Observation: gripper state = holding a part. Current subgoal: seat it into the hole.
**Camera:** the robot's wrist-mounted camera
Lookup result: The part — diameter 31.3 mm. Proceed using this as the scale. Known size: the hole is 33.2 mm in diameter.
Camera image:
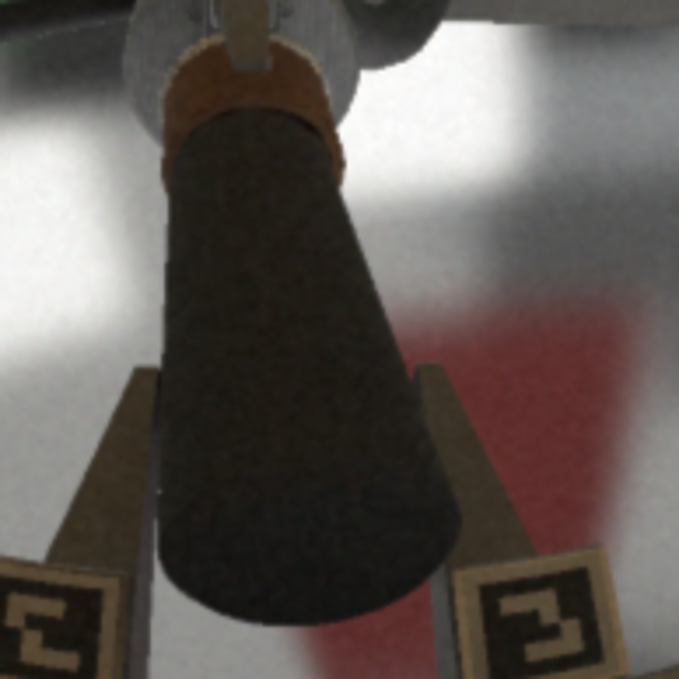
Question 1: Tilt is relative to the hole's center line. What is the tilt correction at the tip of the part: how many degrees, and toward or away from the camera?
6.6° toward the camera
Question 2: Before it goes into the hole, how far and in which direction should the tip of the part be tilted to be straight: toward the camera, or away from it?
6.6° toward the camera
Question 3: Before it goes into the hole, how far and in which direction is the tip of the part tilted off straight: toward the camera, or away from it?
6.6° away from the camera
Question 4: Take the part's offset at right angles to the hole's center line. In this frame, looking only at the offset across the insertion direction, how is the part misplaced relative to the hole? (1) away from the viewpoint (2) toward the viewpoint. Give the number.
2
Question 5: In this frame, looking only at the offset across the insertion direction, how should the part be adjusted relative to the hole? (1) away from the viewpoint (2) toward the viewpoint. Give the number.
1
